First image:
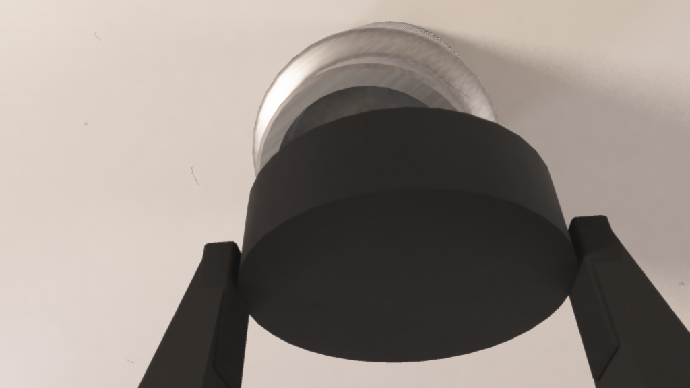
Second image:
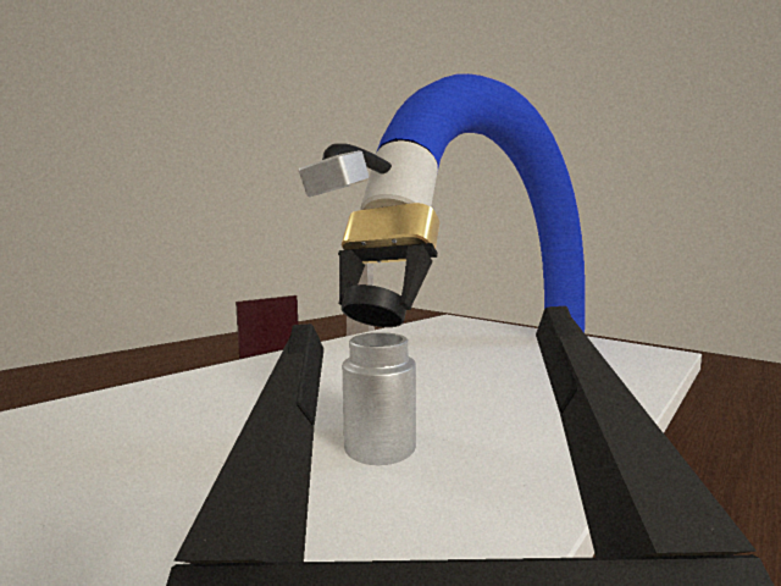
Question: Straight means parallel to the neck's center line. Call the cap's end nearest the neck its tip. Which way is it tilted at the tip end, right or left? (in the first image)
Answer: left

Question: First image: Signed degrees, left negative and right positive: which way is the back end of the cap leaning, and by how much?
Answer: +10.4°

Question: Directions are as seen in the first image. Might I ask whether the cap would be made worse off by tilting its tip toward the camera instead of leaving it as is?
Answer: Yes

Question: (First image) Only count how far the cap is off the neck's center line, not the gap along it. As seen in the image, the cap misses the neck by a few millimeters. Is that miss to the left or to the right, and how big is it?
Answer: To the right, 7.9 mm

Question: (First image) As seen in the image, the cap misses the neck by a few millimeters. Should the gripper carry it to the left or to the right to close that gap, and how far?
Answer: To the left, 7.9 mm
